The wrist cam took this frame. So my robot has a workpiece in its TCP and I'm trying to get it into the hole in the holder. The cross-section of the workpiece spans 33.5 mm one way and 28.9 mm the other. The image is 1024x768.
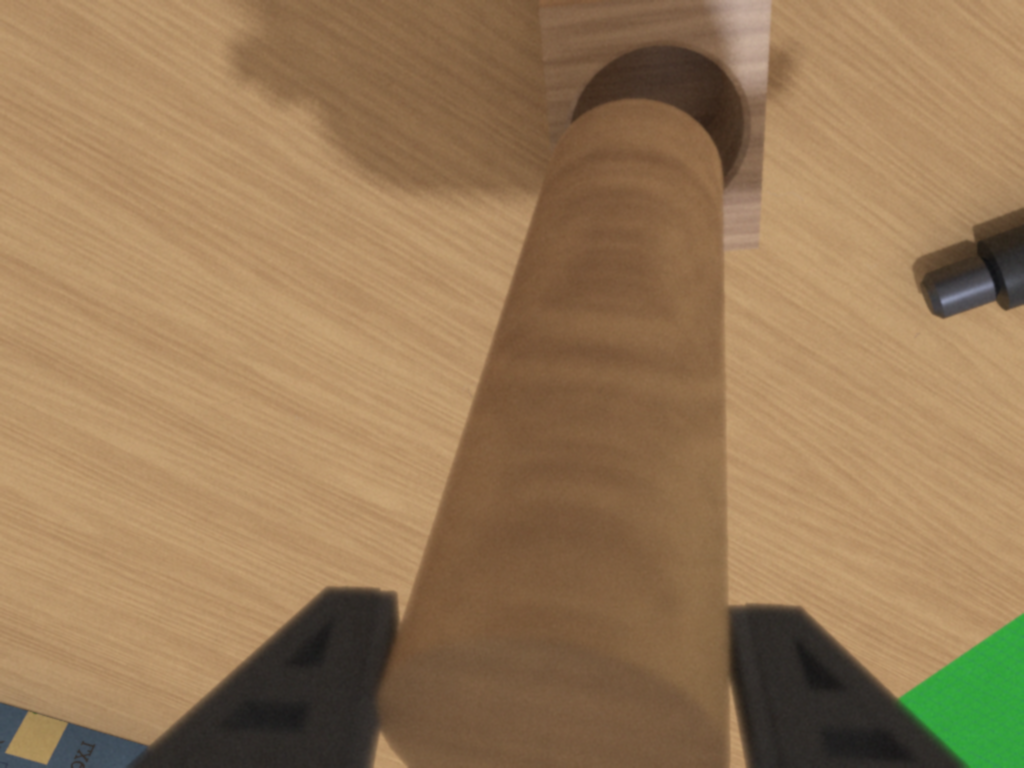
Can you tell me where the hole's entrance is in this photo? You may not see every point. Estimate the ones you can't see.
(656, 136)

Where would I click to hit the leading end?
(633, 183)

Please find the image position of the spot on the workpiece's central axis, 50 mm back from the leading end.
(605, 365)

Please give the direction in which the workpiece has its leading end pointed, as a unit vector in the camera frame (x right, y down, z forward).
[0.18, -0.62, 0.76]

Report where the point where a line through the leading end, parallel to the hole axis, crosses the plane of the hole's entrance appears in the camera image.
(629, 160)

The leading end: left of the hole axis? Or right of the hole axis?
left

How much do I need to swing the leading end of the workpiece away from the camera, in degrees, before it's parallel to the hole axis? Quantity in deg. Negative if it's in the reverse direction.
2.6

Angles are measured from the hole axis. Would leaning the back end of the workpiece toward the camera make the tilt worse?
No

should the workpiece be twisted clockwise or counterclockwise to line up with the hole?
counterclockwise

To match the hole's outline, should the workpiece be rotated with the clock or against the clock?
against

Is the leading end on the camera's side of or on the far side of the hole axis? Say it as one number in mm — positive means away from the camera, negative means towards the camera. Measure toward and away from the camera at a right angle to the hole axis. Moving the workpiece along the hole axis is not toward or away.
3.0

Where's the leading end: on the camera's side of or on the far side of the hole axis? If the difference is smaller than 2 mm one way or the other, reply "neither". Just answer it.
far side
